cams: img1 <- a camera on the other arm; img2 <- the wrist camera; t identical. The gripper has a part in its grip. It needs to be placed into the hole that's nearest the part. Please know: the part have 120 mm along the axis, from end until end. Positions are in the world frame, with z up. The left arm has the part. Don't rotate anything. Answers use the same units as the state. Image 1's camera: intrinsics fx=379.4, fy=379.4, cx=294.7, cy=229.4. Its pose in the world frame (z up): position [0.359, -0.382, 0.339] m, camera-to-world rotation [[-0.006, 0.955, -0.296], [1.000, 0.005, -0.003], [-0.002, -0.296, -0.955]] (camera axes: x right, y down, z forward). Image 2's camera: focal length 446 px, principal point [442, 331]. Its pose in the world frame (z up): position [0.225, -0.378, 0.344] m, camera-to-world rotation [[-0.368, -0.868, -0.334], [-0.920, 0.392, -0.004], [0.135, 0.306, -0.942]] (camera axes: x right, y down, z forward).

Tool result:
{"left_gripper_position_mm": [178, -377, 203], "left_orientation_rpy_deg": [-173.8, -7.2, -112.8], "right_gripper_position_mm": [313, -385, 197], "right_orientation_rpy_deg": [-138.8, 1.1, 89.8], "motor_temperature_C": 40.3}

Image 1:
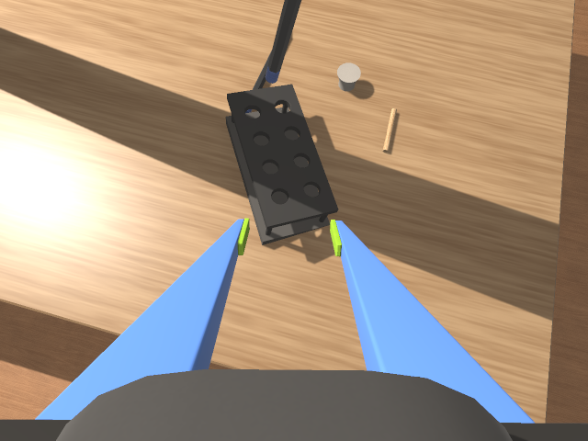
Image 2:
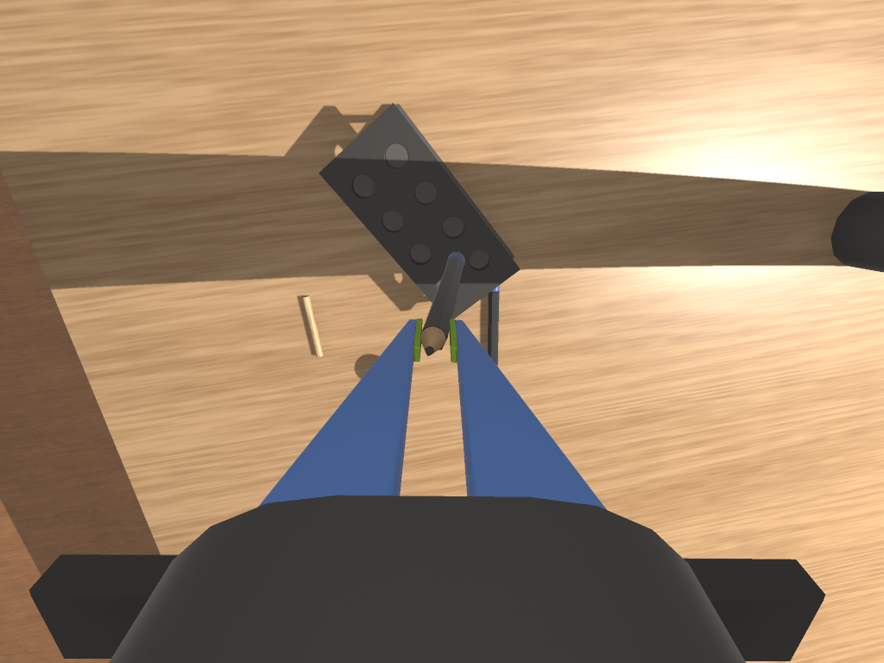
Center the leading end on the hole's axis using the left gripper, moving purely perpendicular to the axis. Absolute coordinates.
[180, -379, 203]
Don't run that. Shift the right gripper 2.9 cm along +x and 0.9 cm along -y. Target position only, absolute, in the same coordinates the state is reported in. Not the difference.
[342, -394, 197]
